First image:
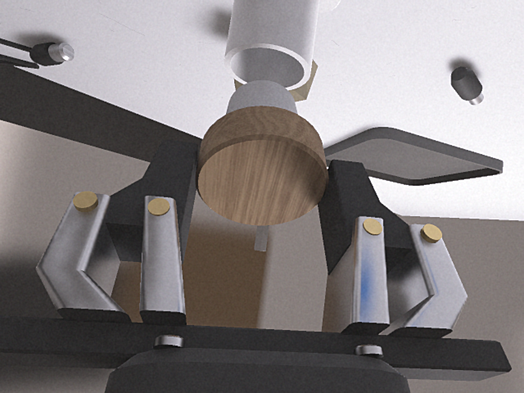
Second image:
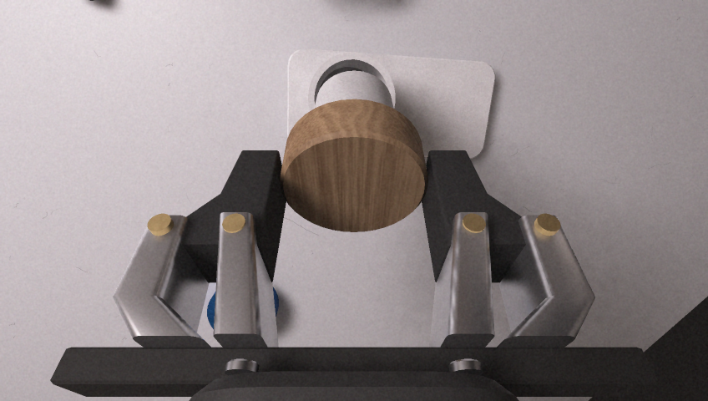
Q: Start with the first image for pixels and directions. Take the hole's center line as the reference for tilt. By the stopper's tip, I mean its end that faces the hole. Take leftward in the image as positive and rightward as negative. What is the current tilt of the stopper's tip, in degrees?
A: 5°
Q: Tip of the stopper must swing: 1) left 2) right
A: 2
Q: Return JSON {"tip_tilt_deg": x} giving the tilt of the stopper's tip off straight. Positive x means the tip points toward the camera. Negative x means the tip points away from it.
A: {"tip_tilt_deg": -33}
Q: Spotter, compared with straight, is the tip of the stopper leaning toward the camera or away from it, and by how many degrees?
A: Away from the camera, 33°
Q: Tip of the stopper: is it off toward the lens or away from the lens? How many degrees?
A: Away from the lens, 33°
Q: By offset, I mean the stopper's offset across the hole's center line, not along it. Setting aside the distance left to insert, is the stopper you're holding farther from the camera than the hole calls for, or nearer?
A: Nearer
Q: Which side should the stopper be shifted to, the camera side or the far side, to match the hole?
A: The far side, 2 mm.
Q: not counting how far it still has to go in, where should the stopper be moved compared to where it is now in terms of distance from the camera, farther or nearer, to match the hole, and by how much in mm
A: farther, 2 mm
